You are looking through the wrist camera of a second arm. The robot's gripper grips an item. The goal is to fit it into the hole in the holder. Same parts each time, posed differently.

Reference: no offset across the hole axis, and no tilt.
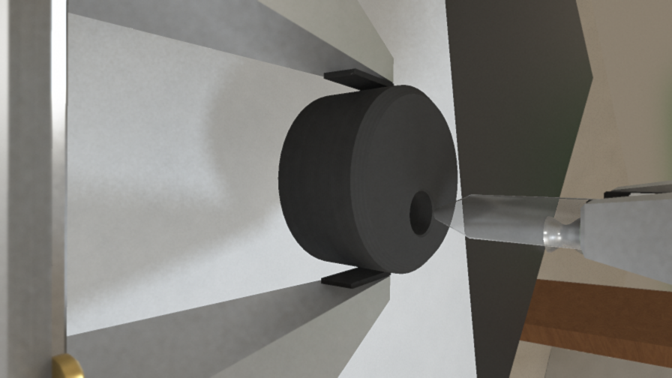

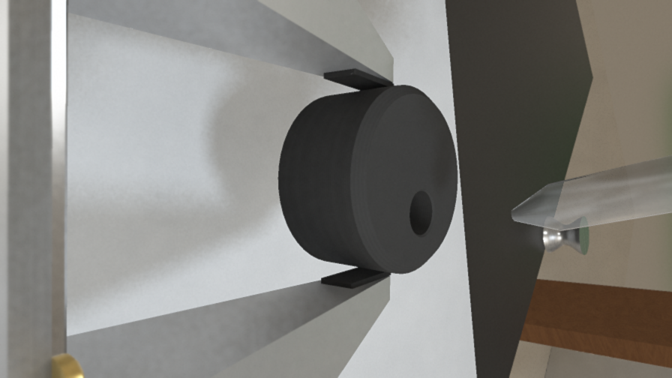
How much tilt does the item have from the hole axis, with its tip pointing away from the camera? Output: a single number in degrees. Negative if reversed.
3

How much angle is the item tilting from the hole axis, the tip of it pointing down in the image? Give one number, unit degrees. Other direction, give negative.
15
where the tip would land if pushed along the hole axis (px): (429, 210)

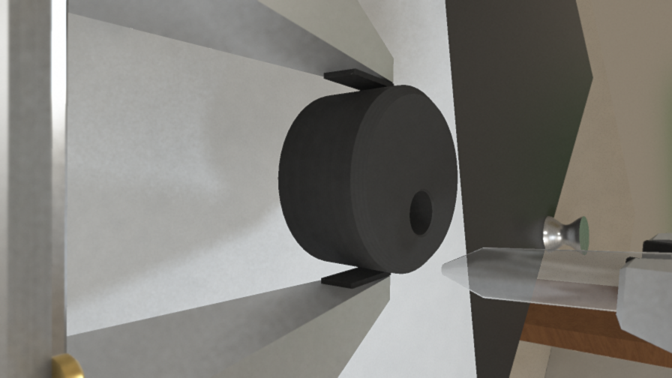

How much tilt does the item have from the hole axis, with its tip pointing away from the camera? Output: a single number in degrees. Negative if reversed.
0

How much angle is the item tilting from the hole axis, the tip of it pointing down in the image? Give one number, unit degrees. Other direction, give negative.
5
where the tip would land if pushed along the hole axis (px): (398, 262)

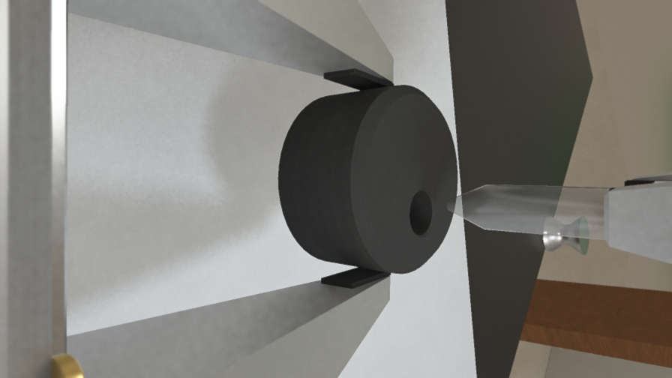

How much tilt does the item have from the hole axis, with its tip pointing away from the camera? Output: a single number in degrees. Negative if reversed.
0

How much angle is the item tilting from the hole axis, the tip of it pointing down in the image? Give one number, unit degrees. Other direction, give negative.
0
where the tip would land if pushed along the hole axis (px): (422, 203)

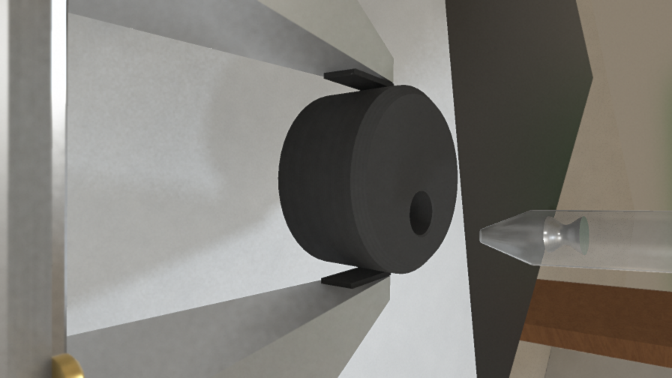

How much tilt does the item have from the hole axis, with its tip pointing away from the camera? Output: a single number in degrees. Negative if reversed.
-14

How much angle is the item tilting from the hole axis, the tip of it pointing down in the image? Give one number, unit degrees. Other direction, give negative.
4
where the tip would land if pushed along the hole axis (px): (387, 226)

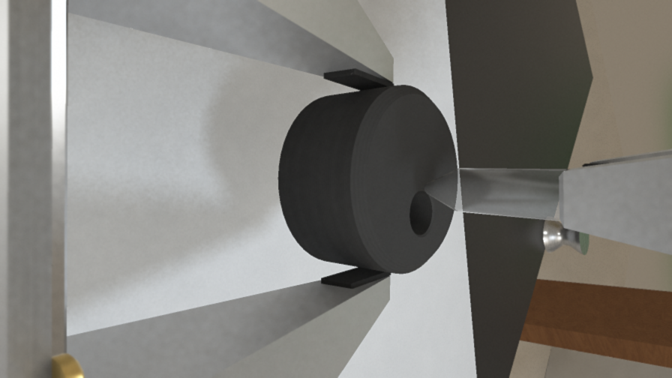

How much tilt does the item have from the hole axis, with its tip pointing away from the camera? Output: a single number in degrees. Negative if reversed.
6

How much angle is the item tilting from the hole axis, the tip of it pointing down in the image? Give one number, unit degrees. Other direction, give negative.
-1
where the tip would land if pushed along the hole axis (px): (422, 188)
